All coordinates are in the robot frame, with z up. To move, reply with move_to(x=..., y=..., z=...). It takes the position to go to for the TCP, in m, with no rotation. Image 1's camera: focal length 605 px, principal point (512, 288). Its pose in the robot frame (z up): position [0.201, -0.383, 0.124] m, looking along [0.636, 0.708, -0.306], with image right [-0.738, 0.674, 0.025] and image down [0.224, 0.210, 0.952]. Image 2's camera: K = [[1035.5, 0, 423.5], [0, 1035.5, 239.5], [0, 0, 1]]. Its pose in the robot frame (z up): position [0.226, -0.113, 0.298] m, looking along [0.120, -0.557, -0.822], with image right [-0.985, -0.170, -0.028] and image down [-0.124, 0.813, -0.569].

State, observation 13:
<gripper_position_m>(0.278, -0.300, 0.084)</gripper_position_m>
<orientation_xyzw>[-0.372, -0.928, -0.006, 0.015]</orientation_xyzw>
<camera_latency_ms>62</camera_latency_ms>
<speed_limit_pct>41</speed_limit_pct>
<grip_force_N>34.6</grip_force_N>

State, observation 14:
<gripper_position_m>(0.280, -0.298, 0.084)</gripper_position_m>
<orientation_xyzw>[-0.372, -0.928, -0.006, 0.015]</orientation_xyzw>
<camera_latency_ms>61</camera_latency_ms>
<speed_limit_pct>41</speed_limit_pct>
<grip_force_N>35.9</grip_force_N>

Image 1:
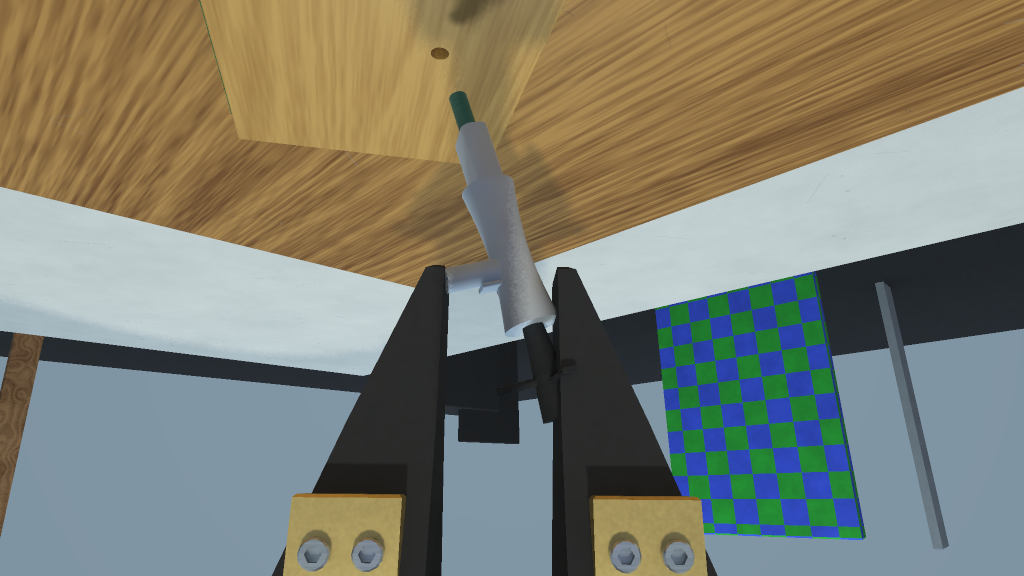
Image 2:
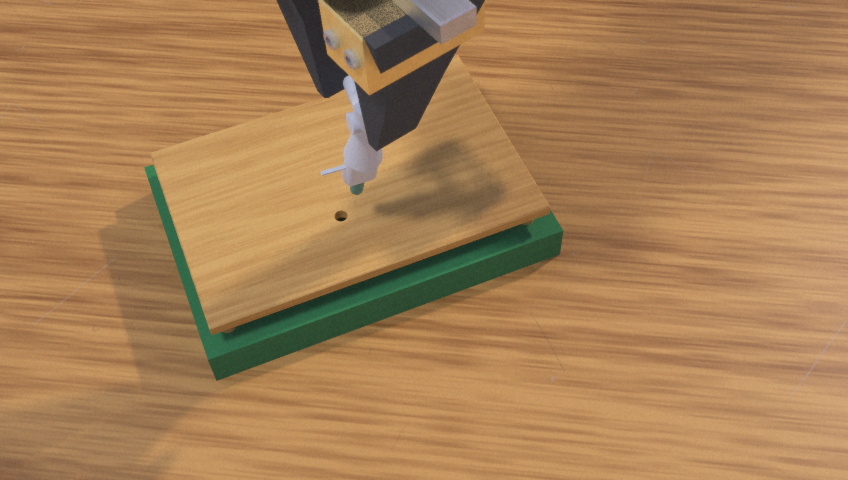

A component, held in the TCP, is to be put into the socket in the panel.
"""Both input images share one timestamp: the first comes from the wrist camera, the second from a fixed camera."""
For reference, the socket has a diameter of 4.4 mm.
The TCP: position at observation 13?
(0.278, -0.300, 0.084)
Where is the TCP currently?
(0.280, -0.298, 0.084)
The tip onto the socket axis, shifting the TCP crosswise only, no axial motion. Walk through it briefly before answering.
Now at (0.280, -0.298, 0.084)
Move by (0.006, 0.000, 0.000)
x: 0.280 + 0.006 = 0.286
y: -0.298 + 0.000 = -0.298
z: 0.084 + 0.000 = 0.084
Answer: move_to(x=0.286, y=-0.298, z=0.084)
